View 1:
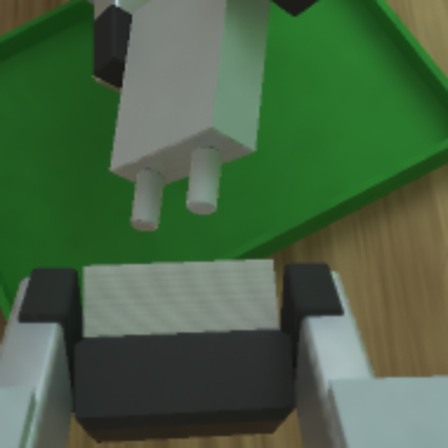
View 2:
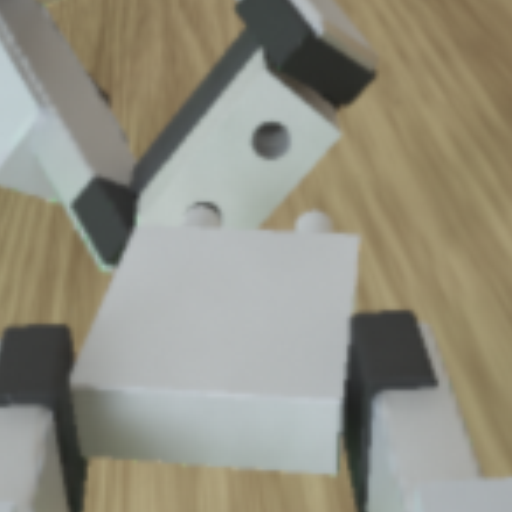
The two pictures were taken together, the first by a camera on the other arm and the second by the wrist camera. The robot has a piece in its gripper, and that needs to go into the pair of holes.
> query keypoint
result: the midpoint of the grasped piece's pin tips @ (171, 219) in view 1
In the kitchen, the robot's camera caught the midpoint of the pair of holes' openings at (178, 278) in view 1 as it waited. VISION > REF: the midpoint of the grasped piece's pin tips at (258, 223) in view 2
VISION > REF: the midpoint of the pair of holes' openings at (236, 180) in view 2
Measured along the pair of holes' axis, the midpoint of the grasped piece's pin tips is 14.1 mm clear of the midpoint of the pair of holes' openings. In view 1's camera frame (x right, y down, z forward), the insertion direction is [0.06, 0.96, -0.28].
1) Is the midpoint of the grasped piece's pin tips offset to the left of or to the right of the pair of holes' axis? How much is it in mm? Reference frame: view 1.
0.9 mm left

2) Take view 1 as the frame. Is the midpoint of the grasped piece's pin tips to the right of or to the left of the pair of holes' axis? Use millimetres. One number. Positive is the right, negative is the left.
-0.9

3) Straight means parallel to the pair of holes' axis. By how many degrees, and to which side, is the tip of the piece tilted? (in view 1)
9.4° to the left

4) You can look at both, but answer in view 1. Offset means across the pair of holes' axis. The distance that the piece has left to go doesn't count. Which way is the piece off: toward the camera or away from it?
Away from the camera, 3.3 mm.

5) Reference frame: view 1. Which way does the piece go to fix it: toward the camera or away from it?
Toward the camera, 3.3 mm.

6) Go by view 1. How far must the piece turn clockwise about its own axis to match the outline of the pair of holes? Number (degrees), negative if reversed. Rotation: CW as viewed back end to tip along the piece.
-49.4

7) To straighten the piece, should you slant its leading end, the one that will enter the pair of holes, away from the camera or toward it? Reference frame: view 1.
toward

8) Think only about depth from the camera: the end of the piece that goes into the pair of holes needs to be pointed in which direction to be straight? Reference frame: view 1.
Toward the camera

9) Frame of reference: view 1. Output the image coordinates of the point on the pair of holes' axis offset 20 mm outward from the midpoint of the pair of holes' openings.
(173, 185)

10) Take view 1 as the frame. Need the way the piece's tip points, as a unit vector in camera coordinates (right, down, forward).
[-0.11, 0.97, -0.21]

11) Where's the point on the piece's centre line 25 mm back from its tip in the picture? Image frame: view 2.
(236, 308)

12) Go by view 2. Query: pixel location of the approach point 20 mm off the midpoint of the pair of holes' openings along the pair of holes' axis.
(240, 230)

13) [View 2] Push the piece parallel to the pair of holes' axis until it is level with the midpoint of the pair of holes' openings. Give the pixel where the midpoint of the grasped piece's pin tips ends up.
(254, 188)

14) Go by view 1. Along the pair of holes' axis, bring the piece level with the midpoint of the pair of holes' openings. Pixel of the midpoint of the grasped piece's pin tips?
(174, 284)

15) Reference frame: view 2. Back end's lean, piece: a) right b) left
b

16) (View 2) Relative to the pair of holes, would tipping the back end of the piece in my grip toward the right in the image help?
Yes

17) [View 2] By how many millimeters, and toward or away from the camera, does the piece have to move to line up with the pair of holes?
1.7 mm toward the camera.

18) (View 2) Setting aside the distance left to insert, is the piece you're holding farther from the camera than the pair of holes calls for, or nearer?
Farther
